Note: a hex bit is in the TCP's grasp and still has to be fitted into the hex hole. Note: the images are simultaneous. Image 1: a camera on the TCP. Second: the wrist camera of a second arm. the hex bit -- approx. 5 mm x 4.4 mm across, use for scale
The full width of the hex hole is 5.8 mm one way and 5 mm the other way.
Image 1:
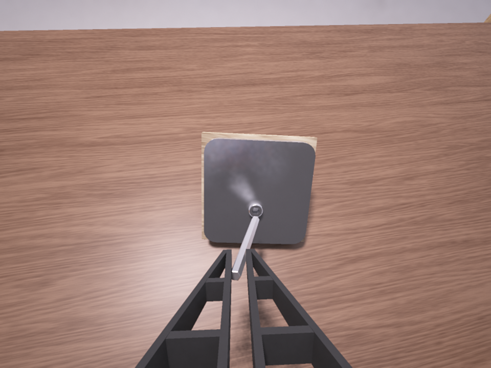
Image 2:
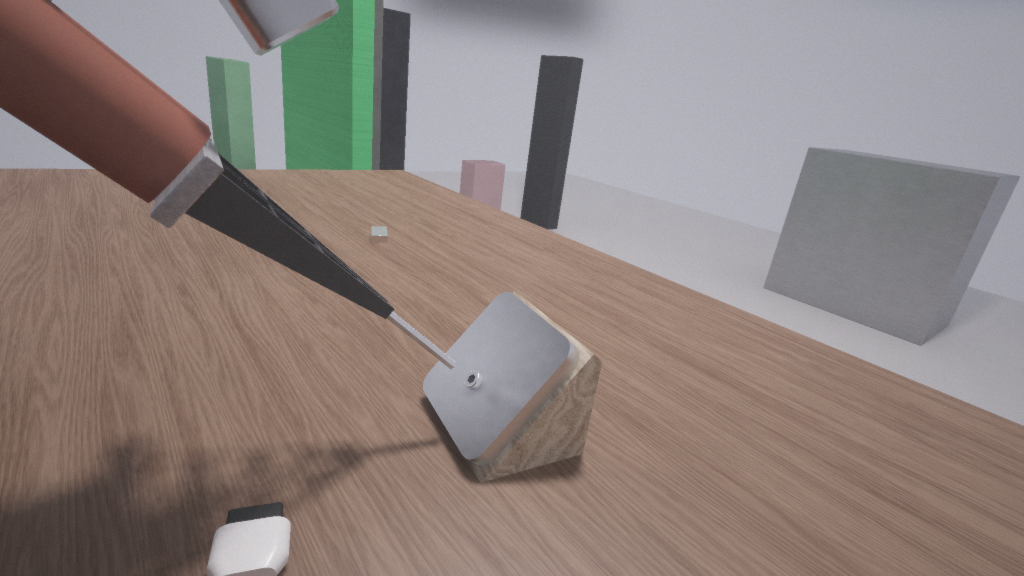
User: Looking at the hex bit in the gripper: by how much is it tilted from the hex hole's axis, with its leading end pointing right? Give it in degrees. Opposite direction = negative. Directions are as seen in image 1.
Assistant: 12
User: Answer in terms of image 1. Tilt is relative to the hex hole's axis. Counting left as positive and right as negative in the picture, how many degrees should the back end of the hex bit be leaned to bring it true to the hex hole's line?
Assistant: -12°
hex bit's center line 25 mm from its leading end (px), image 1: (249, 236)
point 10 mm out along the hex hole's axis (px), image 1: (257, 216)
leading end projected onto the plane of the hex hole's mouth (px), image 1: (254, 211)
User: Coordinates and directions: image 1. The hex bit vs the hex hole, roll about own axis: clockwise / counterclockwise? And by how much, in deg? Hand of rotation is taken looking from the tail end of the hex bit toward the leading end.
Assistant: Unclear from this view: somewhere between 11° clockwise and 23° counterclockwise. A closer look or another angle would help.
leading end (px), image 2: (453, 365)
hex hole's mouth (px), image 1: (255, 211)
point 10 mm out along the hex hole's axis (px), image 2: (459, 370)
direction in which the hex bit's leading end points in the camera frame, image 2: [0.66, 0.63, 0.41]
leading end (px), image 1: (255, 219)
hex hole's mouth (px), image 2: (471, 378)
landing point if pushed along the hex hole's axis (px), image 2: (470, 377)
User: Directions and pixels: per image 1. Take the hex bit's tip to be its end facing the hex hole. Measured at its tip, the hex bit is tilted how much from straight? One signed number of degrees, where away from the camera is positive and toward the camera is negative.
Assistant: +4°
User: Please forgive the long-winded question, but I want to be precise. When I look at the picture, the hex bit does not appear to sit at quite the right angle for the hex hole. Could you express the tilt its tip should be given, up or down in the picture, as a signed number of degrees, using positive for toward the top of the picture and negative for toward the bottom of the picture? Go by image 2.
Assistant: +3°
